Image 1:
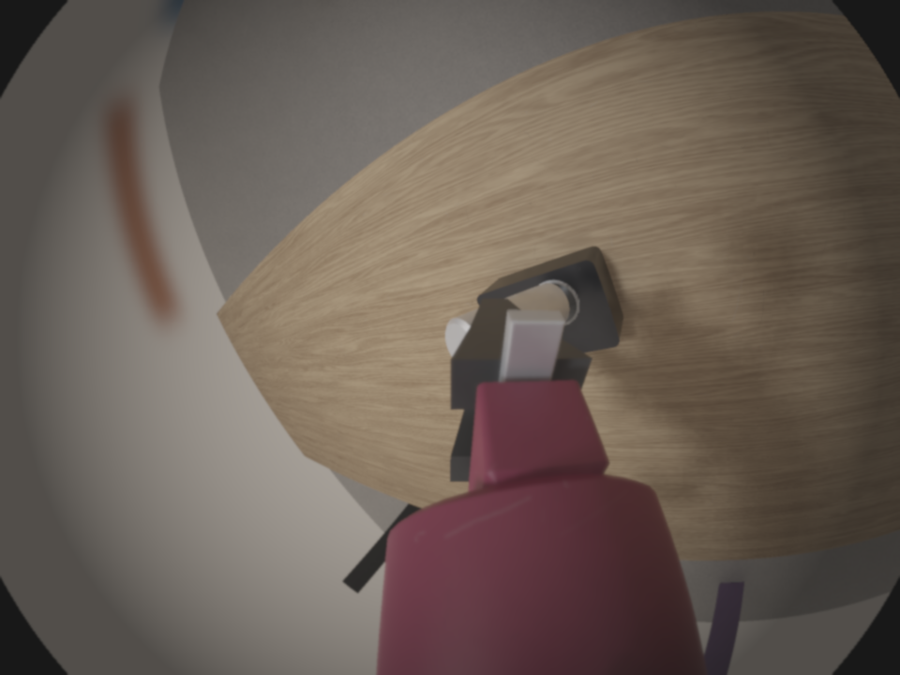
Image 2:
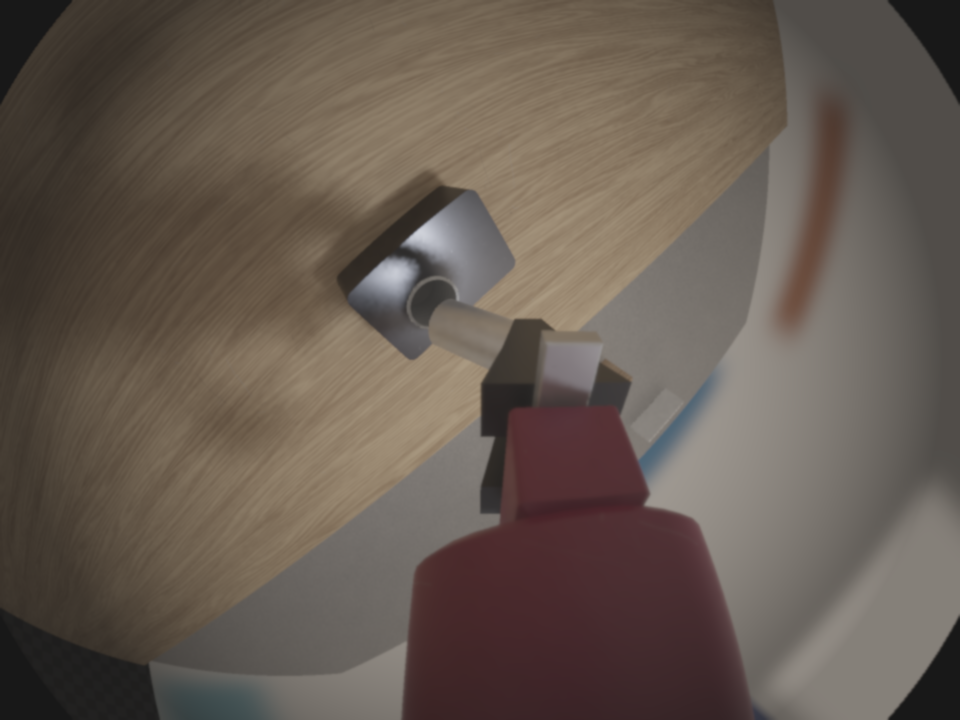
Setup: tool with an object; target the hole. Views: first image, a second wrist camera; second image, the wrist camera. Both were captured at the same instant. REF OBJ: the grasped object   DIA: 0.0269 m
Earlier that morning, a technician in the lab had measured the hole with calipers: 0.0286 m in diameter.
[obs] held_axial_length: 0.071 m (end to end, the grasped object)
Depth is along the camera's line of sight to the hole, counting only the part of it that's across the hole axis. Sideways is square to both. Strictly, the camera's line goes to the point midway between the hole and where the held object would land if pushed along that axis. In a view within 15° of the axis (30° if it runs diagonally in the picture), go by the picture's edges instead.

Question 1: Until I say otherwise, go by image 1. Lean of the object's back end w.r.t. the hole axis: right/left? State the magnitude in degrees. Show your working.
Tip at (552, 304)
10 mm back along its center line: (542, 308)
If it were straight, that would be at (548, 311)
The difference has a component of 6.2 px left
At about 1.69 px/mm, that's 6.2 / 1.69 = 3.7 mm
Its back end leans asin(3.7 / 10) = 22° that way, so its tip points right
Final answer: left, 22°
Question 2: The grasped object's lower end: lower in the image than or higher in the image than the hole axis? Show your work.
Tip at (552, 304), hole at (555, 304)
Gap along the axis ≈ 12.1 mm
Pushed straight in, it lands at (557, 296)
Its miss has a component of 8.4 px up in the image
Scale that way ≈ 1.4 px/mm
Offset = 8.4 / 1.4 = 6.0 mm
Final answer: higher
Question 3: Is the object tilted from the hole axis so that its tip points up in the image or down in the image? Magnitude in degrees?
0°
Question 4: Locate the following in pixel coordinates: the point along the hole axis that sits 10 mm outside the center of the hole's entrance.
(551, 310)
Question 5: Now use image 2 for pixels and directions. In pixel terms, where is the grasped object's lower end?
(443, 322)
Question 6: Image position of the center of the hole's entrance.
(434, 303)
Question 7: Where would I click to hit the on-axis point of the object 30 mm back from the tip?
(488, 339)
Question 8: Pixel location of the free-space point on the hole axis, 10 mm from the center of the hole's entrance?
(441, 310)
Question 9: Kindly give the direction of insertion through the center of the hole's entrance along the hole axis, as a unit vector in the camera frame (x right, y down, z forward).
[-0.52, -0.49, 0.70]
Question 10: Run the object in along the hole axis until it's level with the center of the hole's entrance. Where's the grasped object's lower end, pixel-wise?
(433, 313)
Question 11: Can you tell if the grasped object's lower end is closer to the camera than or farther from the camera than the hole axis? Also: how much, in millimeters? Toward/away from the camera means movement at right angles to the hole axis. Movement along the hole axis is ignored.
farther, 4.3 mm
